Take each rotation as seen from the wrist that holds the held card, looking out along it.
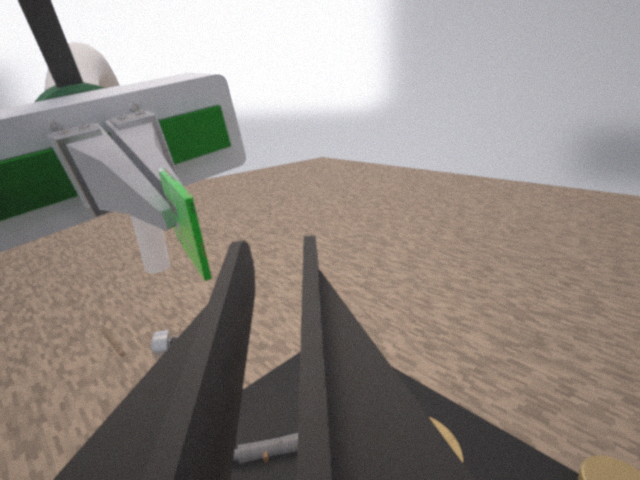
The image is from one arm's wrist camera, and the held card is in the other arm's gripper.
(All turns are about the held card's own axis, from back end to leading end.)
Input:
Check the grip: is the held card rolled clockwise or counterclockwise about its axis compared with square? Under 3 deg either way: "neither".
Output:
Counterclockwise
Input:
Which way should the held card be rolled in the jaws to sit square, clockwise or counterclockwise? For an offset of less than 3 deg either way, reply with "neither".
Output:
Clockwise
